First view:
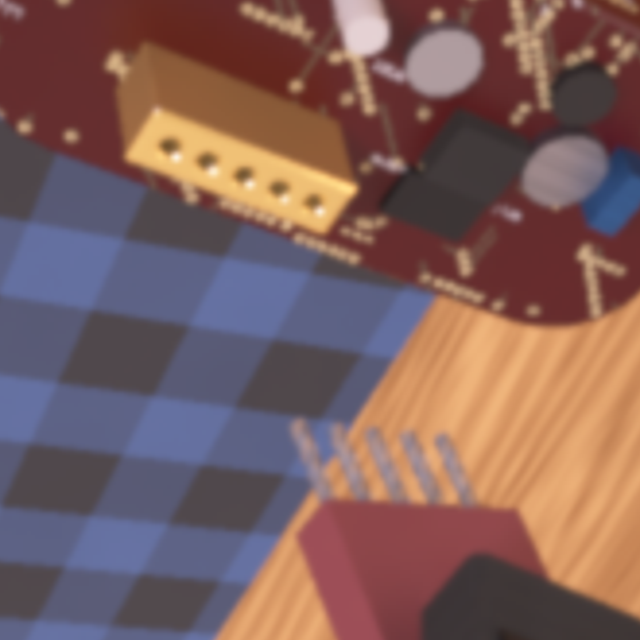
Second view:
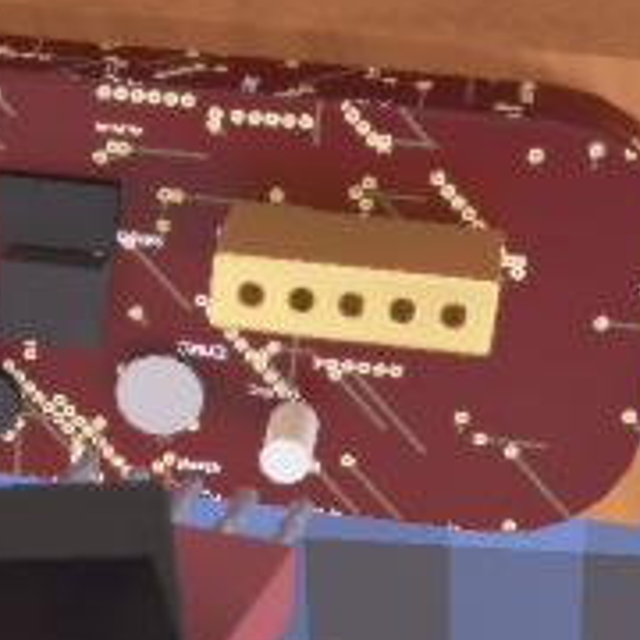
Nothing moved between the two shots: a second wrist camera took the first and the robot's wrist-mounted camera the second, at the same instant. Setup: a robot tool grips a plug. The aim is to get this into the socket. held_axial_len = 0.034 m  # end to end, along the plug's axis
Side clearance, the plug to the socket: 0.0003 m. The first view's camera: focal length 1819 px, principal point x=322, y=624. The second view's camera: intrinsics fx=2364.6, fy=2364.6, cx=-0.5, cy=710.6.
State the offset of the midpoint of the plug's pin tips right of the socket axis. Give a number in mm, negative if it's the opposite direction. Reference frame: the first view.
+6
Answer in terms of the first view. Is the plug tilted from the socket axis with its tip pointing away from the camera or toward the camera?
Toward
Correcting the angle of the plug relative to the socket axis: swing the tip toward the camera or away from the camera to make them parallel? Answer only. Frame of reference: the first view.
Away
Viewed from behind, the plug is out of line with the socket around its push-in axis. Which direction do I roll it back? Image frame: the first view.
Clockwise
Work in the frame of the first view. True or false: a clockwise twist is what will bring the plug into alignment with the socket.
True
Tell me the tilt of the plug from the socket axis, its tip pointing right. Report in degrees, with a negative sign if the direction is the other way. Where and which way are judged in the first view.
-8
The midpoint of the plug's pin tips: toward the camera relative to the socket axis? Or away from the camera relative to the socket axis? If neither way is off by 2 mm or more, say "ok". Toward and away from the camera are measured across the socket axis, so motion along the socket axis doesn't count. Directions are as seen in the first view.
Away
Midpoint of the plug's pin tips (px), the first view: x=371, y=431
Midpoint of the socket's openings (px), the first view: x=244, y=177
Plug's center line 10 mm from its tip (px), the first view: x=416, y=537
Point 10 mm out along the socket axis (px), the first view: x=260, y=257
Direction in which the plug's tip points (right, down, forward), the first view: [-0.32, -0.83, 0.45]
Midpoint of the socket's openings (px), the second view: x=350, y=307
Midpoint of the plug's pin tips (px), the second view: x=193, y=486
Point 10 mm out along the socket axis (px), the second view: x=337, y=372
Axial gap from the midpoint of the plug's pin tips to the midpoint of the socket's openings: 27 mm
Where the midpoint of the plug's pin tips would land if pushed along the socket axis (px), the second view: x=247, y=297
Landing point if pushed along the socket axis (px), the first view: x=317, y=204
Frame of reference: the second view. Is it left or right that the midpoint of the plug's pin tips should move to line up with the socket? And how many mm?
Right, 7 mm
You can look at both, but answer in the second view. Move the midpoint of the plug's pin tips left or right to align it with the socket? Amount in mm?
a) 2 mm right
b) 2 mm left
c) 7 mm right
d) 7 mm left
c
